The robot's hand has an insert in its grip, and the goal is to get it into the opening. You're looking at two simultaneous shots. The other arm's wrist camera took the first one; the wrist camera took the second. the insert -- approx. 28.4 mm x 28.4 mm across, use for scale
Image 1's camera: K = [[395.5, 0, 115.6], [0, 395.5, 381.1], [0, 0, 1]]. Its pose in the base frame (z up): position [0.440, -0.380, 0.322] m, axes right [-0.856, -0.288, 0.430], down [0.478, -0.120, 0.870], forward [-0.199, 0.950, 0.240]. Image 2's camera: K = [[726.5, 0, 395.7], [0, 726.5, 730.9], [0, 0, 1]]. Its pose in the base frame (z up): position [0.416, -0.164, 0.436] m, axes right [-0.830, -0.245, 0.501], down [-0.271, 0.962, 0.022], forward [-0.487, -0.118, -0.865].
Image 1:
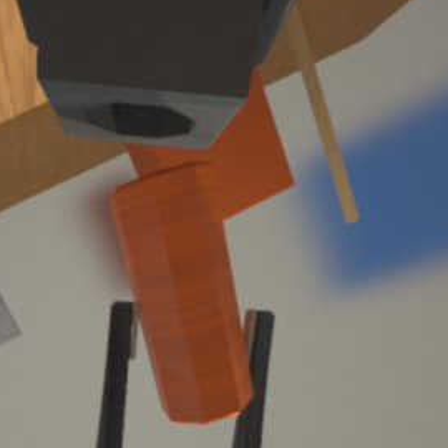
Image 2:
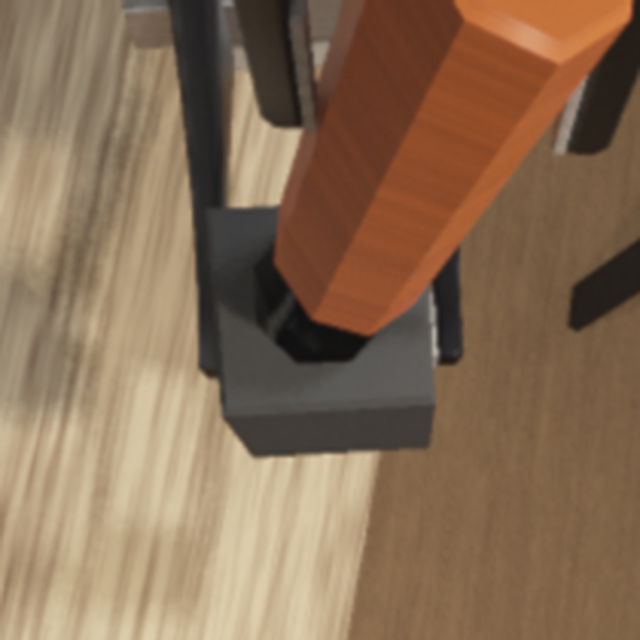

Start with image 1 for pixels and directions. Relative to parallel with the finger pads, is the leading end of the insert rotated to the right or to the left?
left

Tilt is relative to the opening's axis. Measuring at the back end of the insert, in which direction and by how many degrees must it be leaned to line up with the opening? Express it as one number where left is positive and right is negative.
+20°

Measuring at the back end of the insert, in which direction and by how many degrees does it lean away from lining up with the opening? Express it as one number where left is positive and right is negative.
-20°
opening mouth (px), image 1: (139, 122)
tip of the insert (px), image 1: (157, 178)
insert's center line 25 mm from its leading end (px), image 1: (176, 266)
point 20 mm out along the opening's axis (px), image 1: (131, 202)
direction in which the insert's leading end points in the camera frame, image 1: [-0.26, -0.92, -0.30]
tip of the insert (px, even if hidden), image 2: (346, 258)
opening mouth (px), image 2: (320, 293)
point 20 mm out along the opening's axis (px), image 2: (309, 241)
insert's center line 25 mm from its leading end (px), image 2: (388, 177)
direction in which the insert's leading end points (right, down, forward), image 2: [-0.34, -0.07, 0.94]
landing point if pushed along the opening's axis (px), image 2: (351, 291)
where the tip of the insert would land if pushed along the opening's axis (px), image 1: (163, 124)
